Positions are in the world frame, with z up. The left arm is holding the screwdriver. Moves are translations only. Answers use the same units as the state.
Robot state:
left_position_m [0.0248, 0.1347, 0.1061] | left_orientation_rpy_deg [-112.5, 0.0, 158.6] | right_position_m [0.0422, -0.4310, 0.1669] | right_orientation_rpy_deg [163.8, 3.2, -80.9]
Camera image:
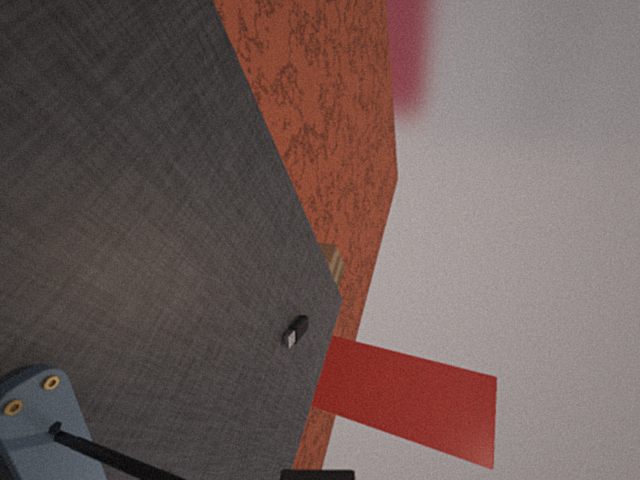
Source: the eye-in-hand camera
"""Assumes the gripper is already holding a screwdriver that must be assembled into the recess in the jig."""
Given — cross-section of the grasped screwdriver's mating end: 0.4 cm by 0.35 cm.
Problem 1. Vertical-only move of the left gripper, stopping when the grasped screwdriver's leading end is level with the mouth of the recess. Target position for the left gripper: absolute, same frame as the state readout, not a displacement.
[0.0248, 0.1347, 0.1057]
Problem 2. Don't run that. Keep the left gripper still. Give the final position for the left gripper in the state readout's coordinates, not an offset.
[0.0248, 0.1347, 0.1061]
